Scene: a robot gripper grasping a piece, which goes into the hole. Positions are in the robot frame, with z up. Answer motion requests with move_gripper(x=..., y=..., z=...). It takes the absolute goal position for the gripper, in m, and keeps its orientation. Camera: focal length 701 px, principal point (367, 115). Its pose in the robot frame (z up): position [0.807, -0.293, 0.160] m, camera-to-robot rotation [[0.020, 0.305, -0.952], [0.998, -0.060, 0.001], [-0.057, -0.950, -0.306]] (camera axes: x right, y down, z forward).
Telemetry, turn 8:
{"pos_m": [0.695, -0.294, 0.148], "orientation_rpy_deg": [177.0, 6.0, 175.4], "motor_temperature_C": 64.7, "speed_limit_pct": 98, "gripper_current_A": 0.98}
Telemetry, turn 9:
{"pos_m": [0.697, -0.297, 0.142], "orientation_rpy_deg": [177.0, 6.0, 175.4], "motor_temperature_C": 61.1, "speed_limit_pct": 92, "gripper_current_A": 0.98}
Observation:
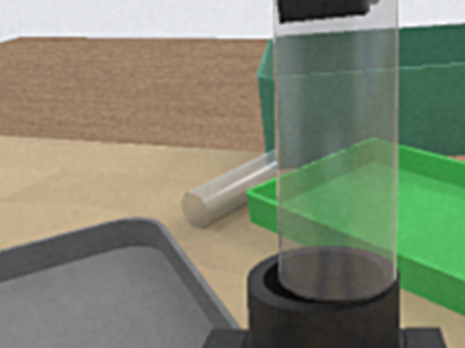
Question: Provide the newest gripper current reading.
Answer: 0.98 A
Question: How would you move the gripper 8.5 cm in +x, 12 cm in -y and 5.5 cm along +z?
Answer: move_gripper(x=0.782, y=-0.417, z=0.197)
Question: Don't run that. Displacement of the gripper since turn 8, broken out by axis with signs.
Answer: [0.002, -0.003, -0.006]
